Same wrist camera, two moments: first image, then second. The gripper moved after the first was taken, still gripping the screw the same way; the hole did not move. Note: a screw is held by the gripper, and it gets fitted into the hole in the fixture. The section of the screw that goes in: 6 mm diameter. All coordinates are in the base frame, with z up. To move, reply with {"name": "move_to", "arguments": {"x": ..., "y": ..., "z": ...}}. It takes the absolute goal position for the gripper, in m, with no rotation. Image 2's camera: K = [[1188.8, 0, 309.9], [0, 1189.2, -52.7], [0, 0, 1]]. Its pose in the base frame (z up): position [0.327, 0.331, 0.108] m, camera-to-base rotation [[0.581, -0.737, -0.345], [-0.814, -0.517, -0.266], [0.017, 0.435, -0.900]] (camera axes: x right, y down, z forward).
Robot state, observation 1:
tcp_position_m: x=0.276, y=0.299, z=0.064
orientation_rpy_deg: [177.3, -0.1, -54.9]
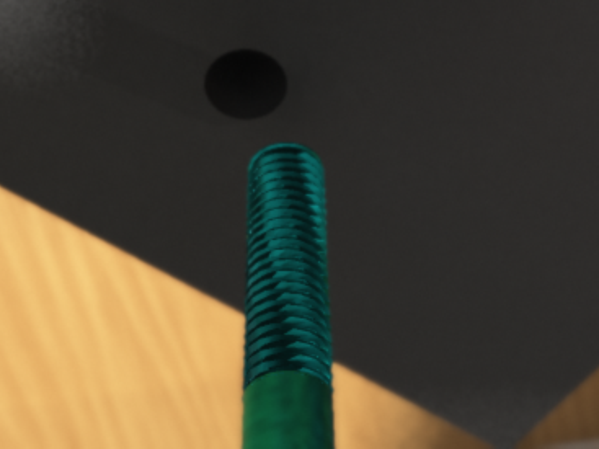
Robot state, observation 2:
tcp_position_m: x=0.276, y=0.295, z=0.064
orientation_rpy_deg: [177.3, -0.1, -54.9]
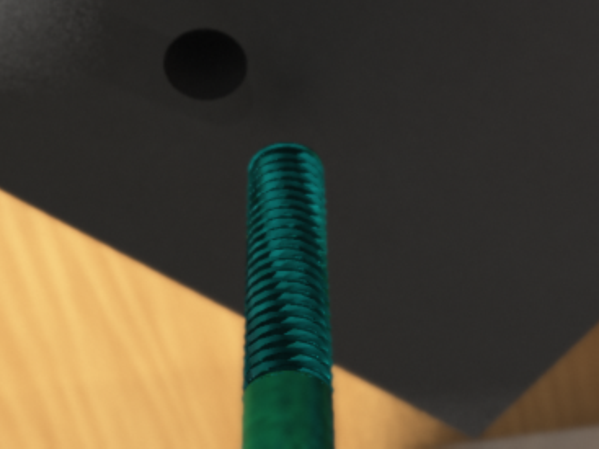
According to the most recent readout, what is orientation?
[177.3, -0.1, -54.9]

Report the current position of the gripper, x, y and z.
x=0.276, y=0.295, z=0.064
